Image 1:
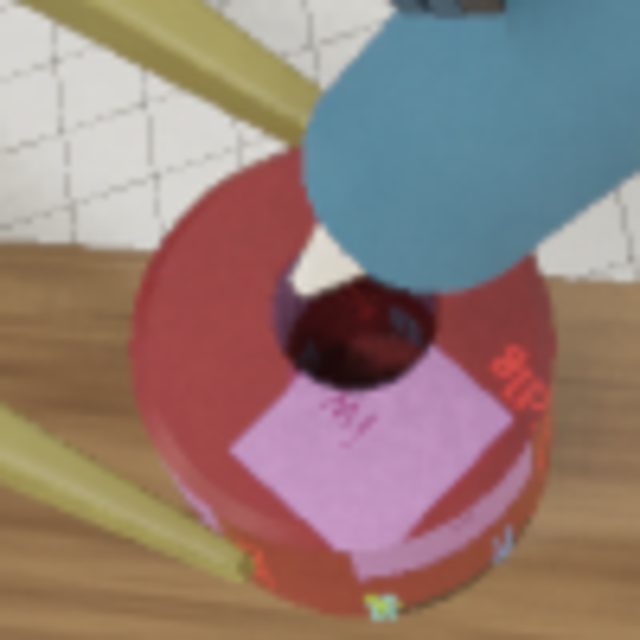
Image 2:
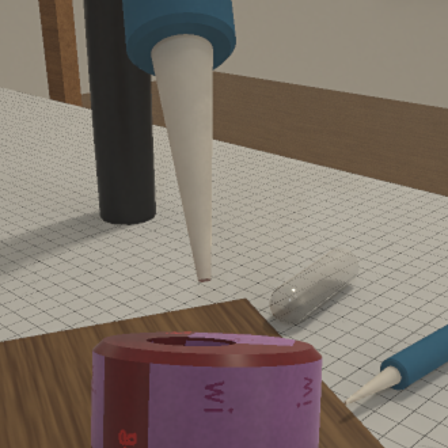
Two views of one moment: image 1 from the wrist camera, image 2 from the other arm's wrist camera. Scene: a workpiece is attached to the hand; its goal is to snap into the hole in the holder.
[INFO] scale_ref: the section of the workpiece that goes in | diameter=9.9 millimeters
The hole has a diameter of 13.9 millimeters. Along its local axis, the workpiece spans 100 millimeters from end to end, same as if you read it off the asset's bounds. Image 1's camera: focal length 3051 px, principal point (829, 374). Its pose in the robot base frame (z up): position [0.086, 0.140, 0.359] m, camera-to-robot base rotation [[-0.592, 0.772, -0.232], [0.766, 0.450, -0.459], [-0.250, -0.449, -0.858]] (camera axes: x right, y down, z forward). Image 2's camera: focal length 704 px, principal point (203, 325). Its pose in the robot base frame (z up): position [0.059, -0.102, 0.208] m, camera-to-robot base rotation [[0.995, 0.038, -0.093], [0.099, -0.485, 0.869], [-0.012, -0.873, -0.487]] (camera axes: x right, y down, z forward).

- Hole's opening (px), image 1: (355, 311)
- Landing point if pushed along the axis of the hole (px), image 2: (202, 343)
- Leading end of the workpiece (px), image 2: (204, 280)
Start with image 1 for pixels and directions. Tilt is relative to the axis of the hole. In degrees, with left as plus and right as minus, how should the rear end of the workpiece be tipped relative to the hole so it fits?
+17°
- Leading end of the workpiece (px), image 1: (304, 281)
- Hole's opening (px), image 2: (191, 341)
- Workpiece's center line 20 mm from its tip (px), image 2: (192, 155)
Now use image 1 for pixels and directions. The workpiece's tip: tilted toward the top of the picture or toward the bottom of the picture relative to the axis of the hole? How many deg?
2° up
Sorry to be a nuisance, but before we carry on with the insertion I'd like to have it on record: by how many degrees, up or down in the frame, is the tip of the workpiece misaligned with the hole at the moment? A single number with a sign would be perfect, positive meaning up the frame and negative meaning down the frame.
+2°
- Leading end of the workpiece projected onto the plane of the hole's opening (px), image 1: (313, 310)
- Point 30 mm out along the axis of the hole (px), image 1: (332, 214)
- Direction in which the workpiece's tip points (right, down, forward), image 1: [-0.38, 0.18, 0.91]
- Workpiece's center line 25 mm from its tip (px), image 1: (381, 211)
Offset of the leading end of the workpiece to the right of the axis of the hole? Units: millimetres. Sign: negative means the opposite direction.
-3.5
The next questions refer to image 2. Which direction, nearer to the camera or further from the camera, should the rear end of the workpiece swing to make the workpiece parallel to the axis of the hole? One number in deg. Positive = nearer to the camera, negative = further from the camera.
+15
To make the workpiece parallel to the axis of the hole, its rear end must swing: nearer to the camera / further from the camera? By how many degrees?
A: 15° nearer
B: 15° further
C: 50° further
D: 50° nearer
A
